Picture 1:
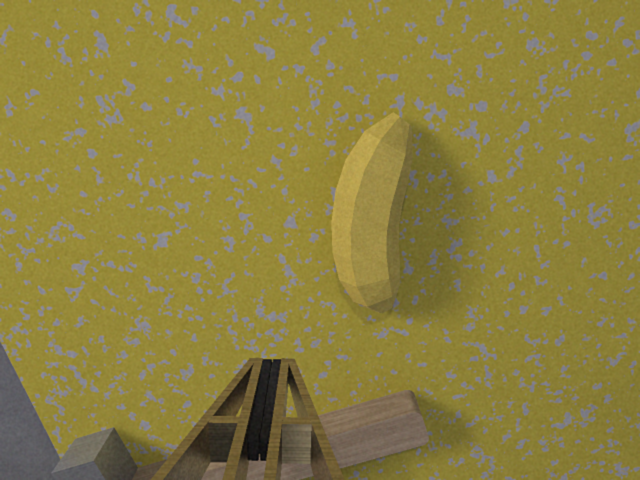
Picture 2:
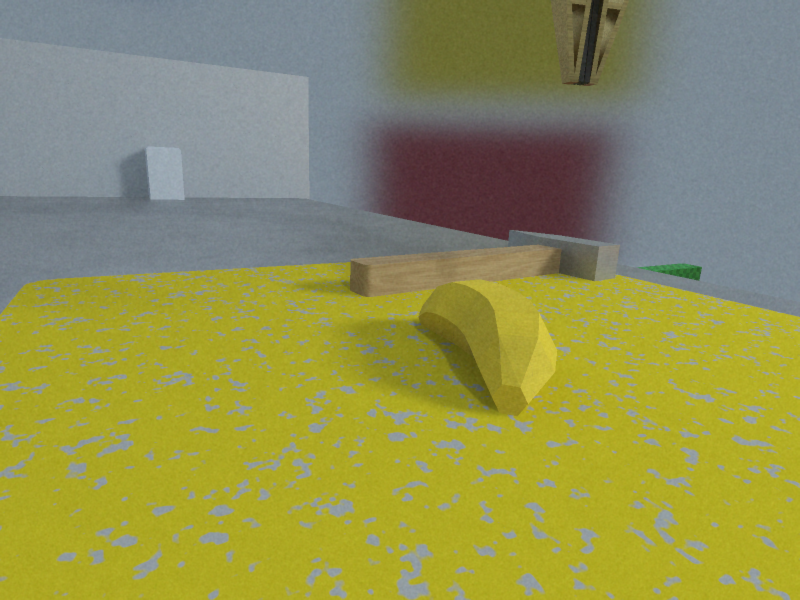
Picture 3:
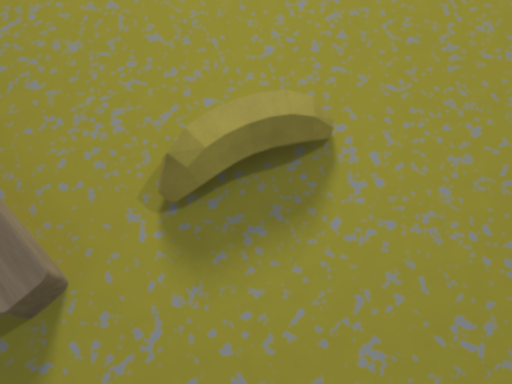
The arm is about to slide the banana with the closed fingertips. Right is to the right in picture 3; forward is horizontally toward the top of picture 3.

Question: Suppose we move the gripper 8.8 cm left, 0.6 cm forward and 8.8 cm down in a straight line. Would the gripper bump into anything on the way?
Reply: No
